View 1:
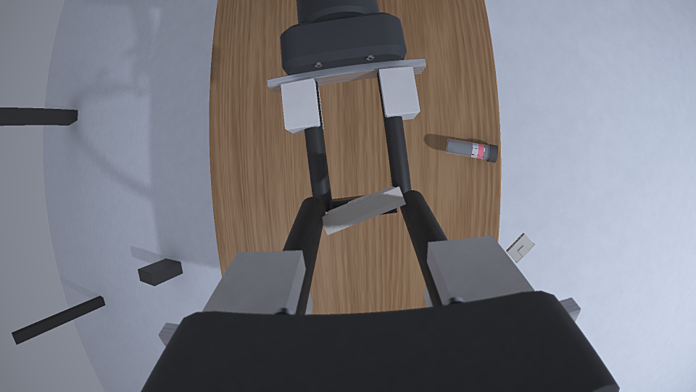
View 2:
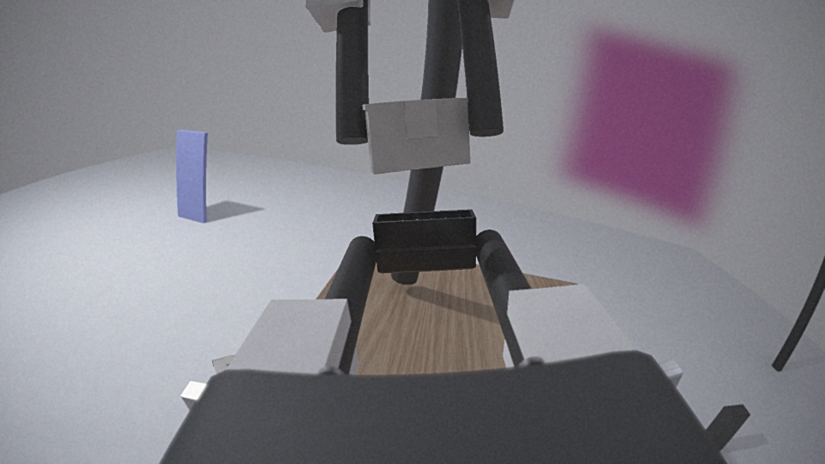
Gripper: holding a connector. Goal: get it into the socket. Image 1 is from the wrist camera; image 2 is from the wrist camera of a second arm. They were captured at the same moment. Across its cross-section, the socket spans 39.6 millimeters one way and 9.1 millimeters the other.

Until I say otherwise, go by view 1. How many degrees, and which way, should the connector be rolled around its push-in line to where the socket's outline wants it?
15° clockwise.

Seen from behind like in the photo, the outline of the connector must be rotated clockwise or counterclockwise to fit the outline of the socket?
clockwise

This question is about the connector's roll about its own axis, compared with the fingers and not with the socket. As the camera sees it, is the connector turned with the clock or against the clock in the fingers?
against

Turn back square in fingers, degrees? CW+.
+18°

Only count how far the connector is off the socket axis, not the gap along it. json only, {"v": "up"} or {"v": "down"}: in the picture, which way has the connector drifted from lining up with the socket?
{"v": "up"}

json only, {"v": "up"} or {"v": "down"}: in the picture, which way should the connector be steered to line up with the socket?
{"v": "down"}

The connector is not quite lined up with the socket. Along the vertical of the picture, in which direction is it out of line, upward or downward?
Upward
